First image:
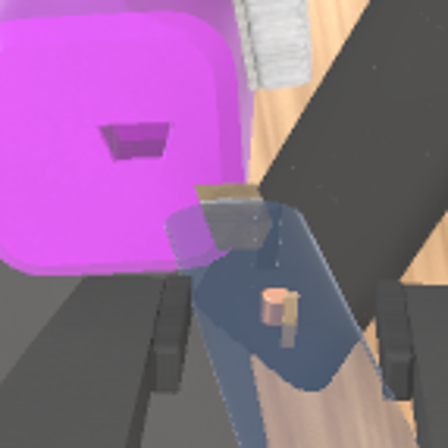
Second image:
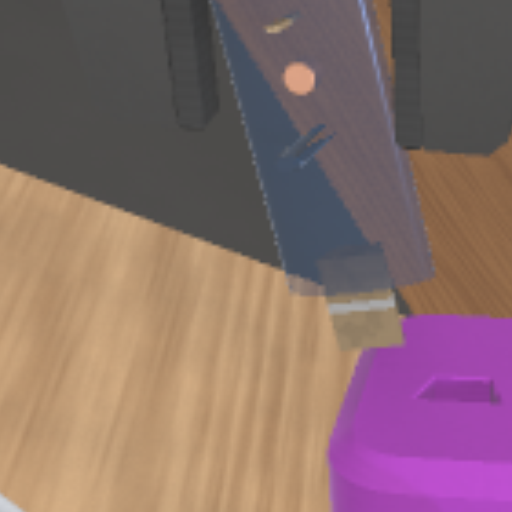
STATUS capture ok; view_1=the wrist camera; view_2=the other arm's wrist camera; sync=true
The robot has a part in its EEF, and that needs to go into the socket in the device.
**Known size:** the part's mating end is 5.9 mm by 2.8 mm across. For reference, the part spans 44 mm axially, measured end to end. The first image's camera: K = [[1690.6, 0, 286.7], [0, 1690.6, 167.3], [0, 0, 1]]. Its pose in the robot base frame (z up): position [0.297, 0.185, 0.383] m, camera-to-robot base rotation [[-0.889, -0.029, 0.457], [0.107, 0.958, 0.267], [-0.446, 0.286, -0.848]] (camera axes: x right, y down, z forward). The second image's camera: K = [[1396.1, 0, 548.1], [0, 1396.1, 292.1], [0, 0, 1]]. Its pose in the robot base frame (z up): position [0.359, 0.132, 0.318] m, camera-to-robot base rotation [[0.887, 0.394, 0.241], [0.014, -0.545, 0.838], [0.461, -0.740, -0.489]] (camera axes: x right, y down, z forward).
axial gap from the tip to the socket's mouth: 0.7 mm
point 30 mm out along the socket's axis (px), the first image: (103, 271)
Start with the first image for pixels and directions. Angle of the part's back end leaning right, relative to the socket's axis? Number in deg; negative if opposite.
13.3
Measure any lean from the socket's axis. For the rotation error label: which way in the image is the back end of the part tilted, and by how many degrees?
Right, 13.3°
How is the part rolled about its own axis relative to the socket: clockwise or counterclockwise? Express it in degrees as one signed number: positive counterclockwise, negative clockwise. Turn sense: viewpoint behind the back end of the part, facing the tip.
-6.9
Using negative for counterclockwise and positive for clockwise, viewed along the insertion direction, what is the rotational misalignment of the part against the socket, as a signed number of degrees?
+6.9°
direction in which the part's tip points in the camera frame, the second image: [0.18, 0.91, 0.37]
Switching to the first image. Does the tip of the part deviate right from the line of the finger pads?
no
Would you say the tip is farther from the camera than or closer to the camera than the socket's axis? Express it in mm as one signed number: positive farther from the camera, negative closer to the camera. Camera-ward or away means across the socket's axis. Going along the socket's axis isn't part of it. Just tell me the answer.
3.6
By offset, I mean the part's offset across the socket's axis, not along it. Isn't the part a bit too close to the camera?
No
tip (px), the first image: (223, 196)
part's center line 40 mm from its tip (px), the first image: (320, 424)
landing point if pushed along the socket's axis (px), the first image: (223, 193)
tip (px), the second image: (376, 341)
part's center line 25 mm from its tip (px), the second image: (305, 59)
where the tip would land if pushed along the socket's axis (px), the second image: (377, 348)
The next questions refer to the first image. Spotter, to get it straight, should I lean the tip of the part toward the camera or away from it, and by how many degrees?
Away from the camera, 1.8°
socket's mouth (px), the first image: (137, 142)
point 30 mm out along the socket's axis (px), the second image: (460, 36)
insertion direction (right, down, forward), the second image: [-0.03, 0.88, 0.47]
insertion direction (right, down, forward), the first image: [0.00, -0.35, 0.94]
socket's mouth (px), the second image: (460, 388)
